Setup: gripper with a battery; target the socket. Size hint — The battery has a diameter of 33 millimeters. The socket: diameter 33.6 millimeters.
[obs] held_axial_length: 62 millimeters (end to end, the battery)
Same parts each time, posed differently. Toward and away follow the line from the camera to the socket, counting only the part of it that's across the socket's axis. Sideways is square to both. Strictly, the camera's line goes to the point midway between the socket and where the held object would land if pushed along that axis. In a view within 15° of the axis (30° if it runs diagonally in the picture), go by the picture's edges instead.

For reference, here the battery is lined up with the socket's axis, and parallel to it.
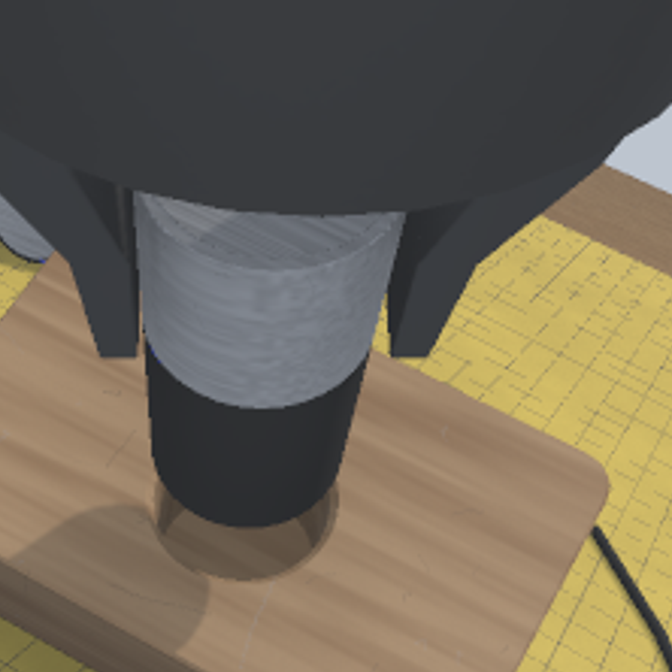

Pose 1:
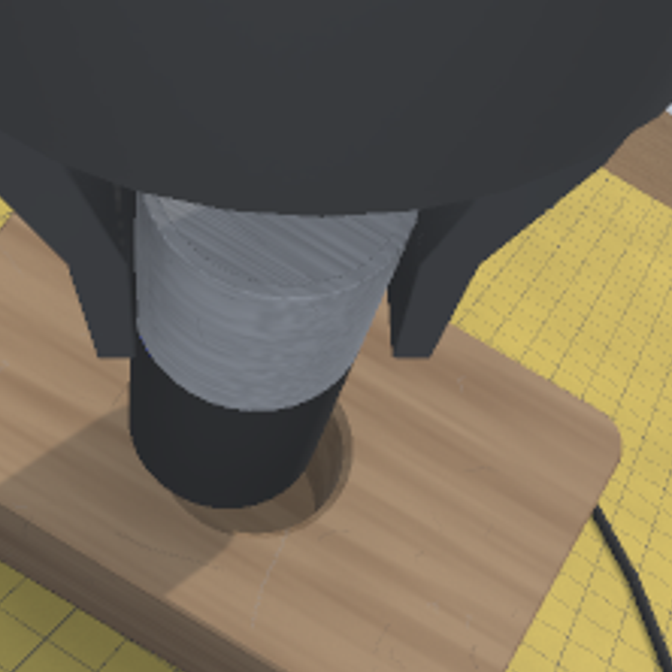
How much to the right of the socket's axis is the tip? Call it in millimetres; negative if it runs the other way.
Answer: -6.2
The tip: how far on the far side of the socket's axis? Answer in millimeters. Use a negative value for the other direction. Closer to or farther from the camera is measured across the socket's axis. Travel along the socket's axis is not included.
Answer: -1.8
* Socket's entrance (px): (254, 443)
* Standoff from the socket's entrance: 8.8 mm

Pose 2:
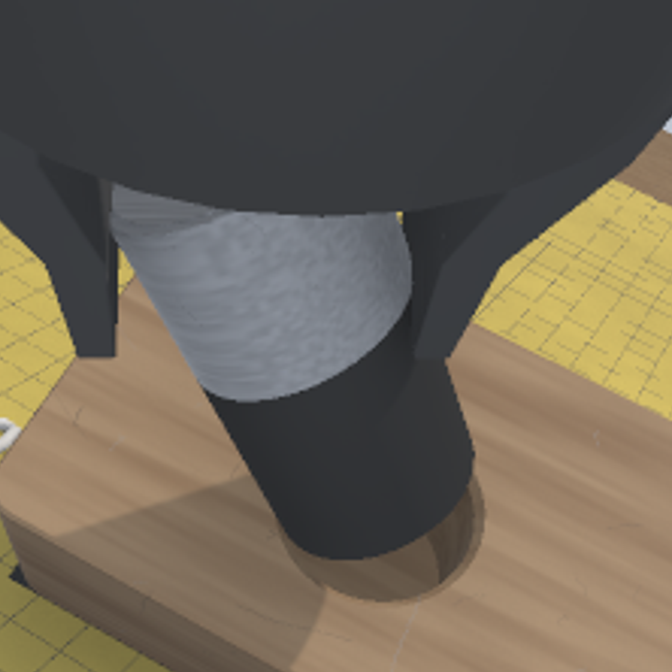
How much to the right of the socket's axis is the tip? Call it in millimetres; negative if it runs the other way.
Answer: -2.6
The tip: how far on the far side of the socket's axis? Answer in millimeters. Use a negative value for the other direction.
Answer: -1.3
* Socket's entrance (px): (379, 508)
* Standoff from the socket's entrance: 10.5 mm

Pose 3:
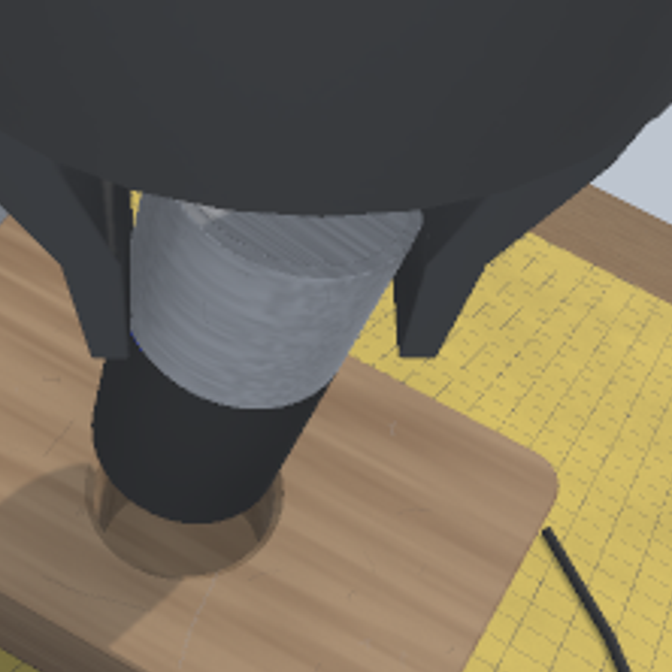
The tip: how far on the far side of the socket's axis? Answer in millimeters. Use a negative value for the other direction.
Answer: +2.3
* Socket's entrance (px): (184, 489)
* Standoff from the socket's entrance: 13.4 mm

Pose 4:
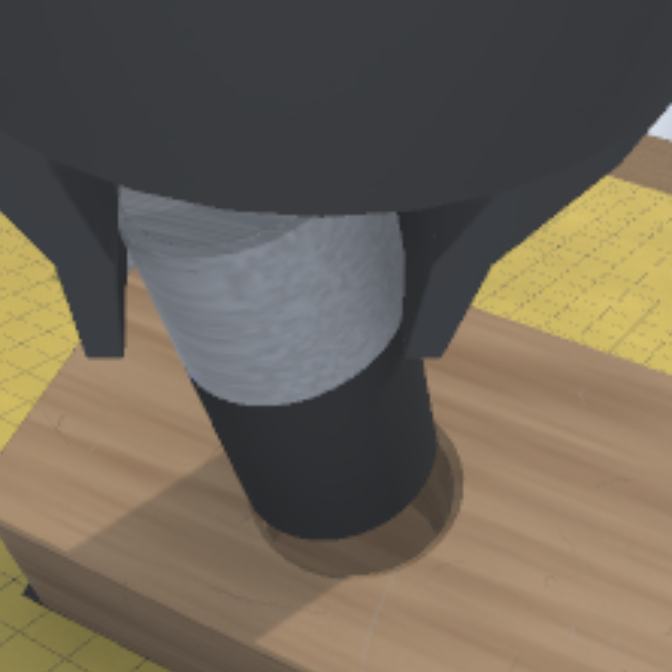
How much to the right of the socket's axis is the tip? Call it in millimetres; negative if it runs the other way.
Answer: -2.8
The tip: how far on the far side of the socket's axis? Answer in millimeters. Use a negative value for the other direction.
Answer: +2.6
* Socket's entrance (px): (354, 484)
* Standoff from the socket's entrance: 4.6 mm

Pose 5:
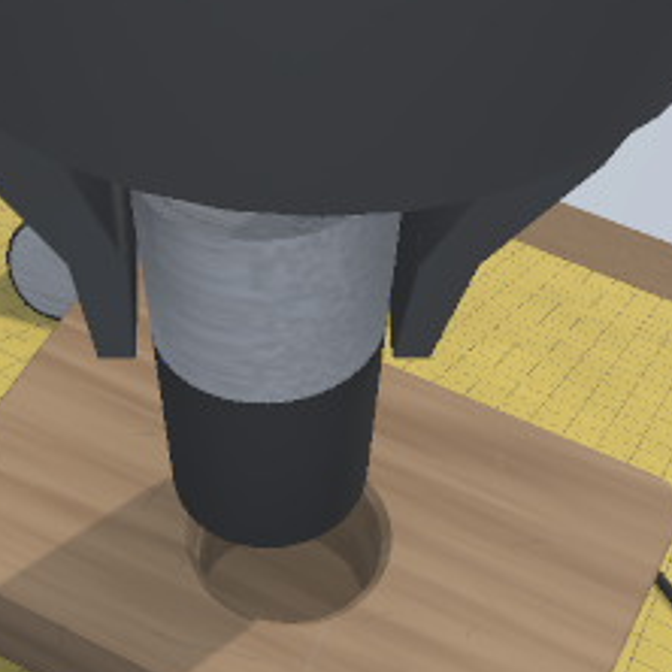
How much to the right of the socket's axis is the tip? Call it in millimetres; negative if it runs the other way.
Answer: -4.1
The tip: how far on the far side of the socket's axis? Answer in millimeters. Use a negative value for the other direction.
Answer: +6.2
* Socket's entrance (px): (288, 534)
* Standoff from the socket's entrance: 10.9 mm

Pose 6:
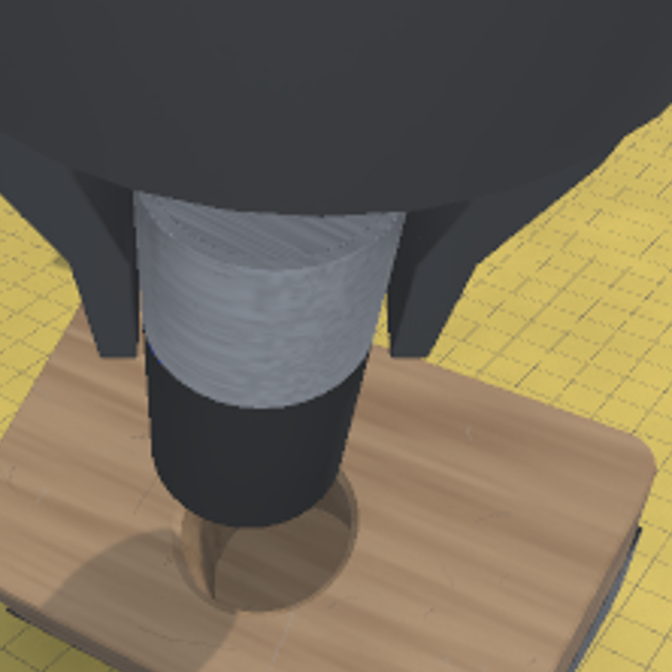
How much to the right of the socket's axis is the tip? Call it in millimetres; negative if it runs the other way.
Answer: +4.0
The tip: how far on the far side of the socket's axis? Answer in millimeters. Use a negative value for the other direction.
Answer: +4.6
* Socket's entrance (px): (262, 526)
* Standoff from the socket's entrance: 22.0 mm
